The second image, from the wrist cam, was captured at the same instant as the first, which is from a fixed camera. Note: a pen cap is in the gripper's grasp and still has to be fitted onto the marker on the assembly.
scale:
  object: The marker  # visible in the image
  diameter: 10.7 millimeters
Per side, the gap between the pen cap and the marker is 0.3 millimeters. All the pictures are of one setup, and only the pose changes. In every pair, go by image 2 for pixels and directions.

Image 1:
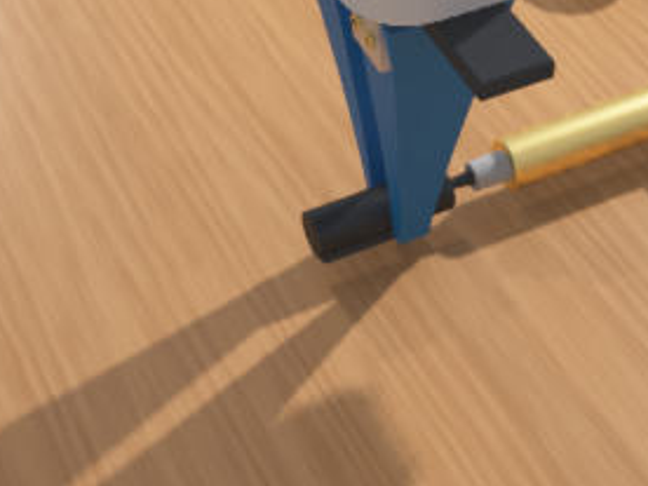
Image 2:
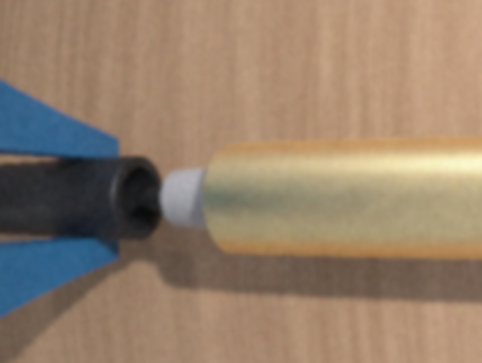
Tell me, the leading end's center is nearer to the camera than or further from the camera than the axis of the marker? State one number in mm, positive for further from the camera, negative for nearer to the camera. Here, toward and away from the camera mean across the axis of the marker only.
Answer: 0.0
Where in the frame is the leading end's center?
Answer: (140, 197)

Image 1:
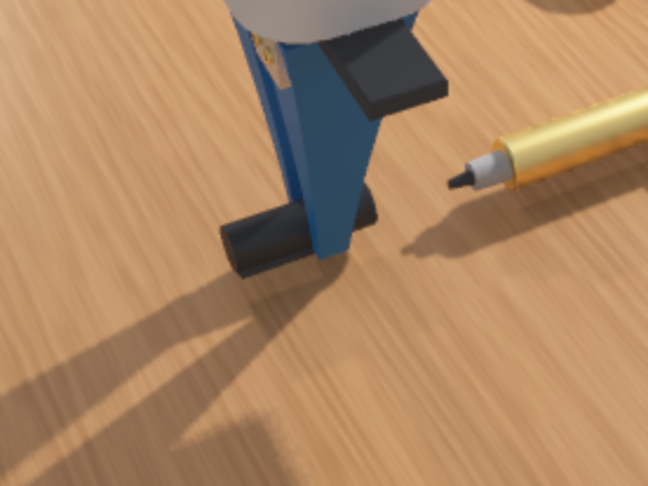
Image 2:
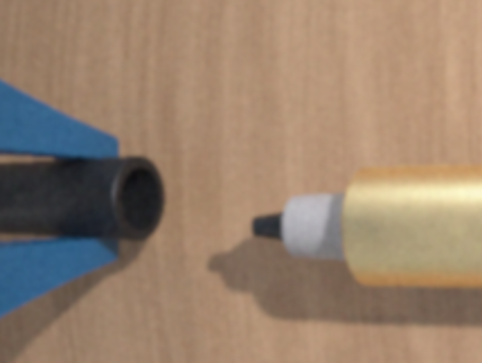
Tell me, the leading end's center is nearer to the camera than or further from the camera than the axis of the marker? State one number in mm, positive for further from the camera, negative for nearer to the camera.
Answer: -0.1
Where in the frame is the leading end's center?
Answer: (141, 198)

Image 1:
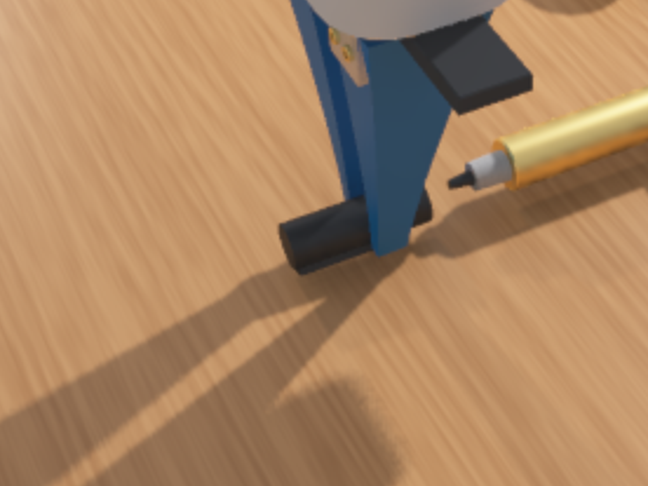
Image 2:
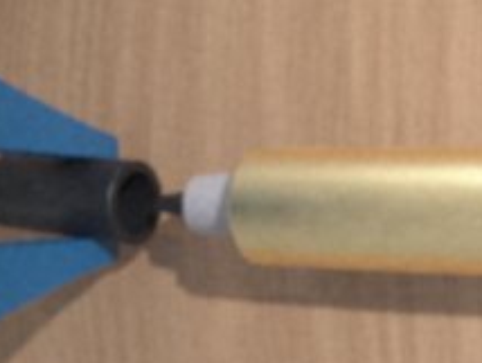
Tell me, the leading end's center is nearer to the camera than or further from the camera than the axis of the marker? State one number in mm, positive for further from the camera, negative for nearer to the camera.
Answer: 2.2
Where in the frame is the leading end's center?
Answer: (137, 202)

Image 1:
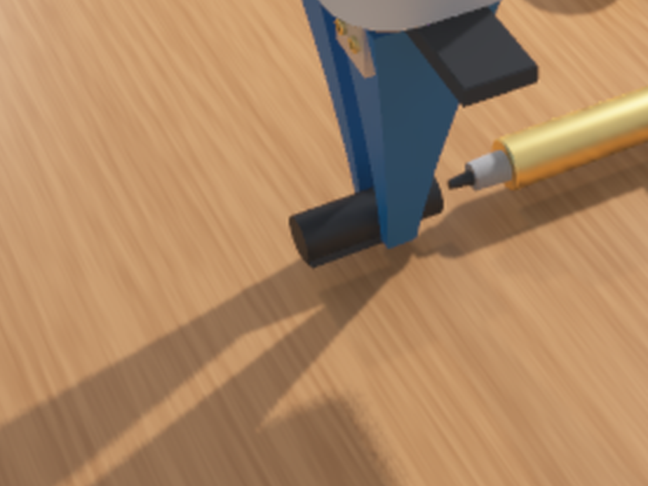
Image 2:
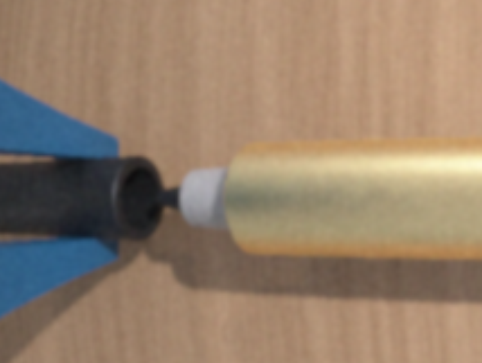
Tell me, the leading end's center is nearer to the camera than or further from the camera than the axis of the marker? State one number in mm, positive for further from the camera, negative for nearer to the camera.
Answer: 0.0
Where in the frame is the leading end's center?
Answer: (141, 198)
